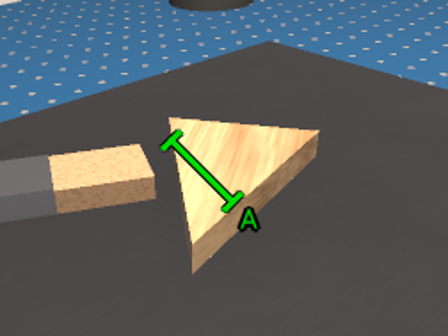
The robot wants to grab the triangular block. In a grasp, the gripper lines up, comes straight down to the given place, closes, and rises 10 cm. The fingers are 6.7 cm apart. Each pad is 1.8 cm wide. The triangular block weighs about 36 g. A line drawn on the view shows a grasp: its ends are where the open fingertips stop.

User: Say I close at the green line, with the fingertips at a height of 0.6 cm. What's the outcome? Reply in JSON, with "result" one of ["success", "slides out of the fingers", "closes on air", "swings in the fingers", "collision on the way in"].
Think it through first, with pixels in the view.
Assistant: Open fingertips: (171, 140) and (232, 201)
Way in: a finger hits the triangular block at (253, 183).
Answer: {"result": "collision on the way in"}
